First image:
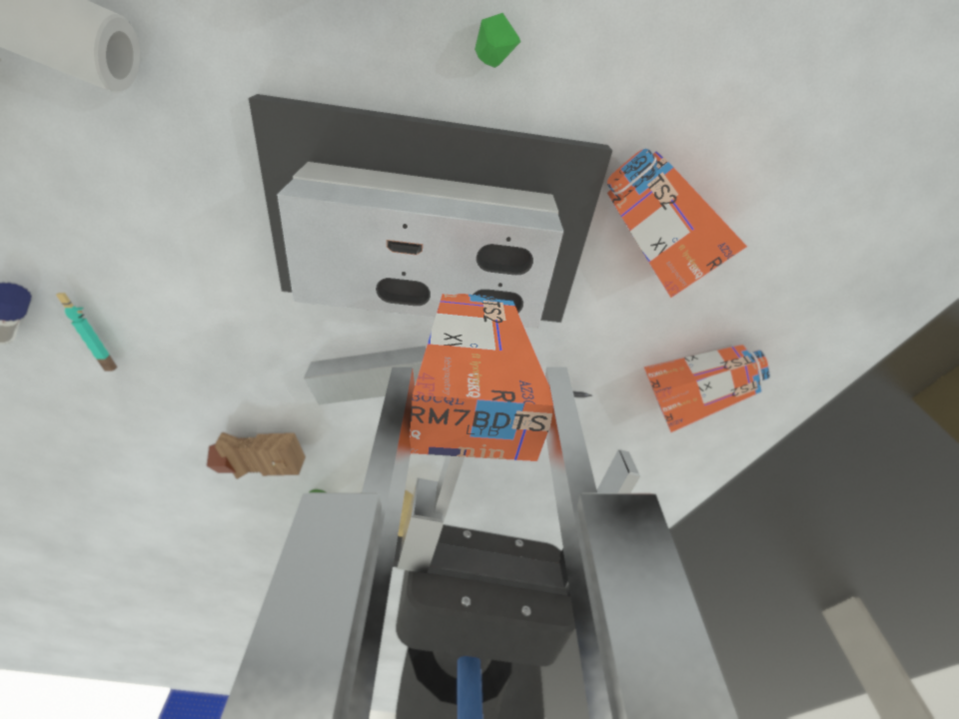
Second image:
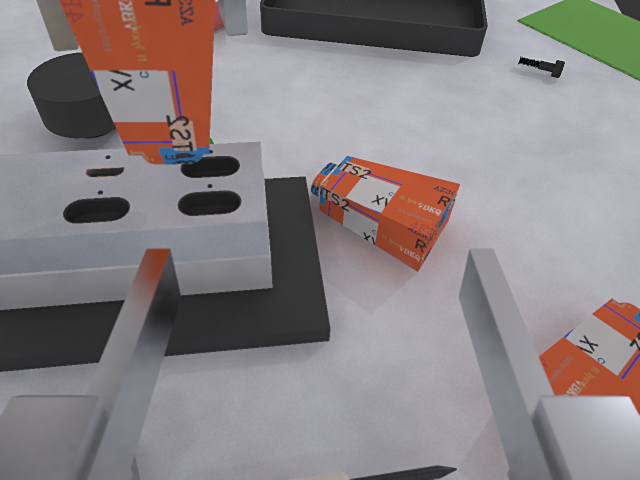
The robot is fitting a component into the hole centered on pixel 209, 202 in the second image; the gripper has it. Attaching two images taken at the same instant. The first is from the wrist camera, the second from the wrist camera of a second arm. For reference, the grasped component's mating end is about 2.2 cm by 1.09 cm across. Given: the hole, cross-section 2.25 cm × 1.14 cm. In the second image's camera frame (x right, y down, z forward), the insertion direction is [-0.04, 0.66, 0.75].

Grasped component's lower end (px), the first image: (474, 305)
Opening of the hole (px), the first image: (496, 302)
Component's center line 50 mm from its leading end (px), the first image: (478, 393)
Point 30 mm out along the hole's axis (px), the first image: (499, 343)
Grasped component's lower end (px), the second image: (173, 154)
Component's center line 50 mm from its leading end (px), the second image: (150, 22)
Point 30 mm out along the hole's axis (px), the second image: (198, 139)
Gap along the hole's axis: 17.5 mm
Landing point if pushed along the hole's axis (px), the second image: (181, 189)
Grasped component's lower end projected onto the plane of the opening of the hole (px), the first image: (474, 284)
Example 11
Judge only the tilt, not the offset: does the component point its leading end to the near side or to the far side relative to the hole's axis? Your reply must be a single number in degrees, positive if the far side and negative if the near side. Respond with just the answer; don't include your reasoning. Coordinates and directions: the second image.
1
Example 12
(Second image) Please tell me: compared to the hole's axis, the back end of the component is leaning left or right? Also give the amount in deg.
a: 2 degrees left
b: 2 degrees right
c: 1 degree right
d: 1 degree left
b
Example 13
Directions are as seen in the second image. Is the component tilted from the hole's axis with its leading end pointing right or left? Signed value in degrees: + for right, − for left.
-2
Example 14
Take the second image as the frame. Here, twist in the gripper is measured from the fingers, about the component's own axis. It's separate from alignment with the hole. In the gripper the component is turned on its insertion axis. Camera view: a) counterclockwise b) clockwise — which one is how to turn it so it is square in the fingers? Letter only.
a
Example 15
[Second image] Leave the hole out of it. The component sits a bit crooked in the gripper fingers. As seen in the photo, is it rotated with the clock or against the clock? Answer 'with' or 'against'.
with
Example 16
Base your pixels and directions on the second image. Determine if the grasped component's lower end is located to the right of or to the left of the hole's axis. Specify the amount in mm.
Left, 9.5 mm
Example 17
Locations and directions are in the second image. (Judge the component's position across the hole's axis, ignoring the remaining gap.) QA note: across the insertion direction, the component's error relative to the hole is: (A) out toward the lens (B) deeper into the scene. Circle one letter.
B
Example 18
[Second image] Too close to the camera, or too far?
Too far.
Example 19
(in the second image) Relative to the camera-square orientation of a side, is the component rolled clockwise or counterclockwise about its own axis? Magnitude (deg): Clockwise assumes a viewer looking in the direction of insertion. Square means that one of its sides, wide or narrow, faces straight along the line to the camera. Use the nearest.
Clockwise, 10 degrees
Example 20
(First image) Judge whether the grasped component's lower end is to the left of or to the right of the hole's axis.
Left
